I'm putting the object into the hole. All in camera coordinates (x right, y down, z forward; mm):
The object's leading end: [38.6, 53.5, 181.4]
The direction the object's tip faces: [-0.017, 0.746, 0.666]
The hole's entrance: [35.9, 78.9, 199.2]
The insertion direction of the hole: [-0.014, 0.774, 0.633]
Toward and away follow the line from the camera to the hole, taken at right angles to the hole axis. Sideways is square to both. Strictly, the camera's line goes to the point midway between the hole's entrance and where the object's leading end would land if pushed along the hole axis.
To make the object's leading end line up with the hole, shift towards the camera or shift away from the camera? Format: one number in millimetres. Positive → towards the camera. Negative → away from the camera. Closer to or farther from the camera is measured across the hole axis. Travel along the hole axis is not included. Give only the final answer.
2.9
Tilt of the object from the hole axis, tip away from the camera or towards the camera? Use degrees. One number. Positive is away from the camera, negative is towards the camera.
2.3
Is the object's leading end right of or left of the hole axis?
Right
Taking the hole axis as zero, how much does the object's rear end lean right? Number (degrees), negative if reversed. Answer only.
1.0
